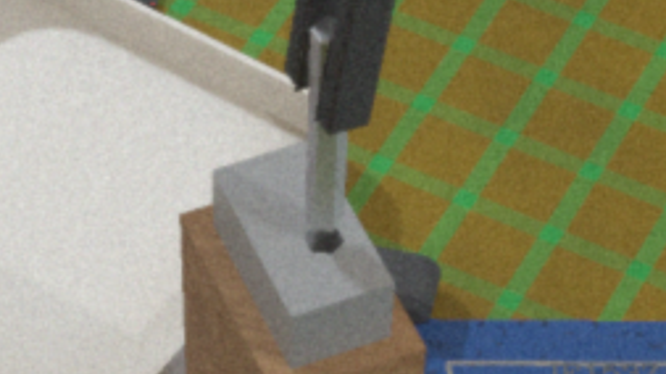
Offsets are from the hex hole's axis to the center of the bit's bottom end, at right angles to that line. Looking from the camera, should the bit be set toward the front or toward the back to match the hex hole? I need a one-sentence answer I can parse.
It should be set toward the front.
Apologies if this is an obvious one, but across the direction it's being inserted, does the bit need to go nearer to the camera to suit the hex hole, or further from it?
nearer
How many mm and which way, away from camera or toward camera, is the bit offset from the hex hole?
1 mm away from the camera.
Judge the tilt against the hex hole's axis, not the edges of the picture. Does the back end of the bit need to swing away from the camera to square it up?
No
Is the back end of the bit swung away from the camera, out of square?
Yes
